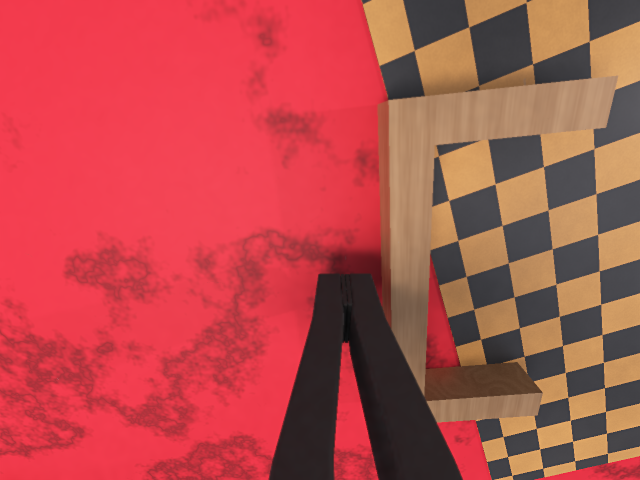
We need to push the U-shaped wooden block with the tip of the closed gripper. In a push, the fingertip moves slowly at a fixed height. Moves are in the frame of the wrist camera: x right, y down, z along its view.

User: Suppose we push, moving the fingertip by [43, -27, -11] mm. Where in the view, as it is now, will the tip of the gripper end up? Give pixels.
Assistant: [457, 227]

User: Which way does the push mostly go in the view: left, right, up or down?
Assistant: right

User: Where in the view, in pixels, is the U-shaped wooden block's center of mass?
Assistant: [438, 282]

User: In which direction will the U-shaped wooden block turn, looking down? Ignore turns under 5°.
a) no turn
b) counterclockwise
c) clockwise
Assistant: c
